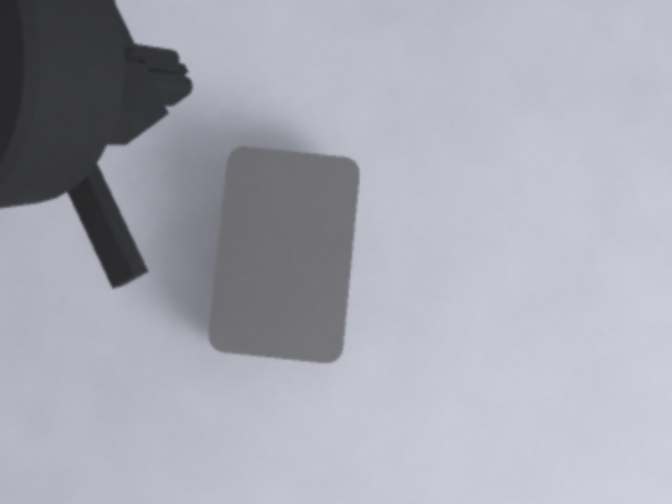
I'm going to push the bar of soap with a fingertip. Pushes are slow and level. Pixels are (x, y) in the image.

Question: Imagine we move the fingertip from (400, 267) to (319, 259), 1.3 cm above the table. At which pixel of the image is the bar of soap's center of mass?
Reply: (283, 255)

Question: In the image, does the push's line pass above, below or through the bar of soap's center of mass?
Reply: Through it

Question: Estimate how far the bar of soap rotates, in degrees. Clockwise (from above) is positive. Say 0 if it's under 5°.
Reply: 0
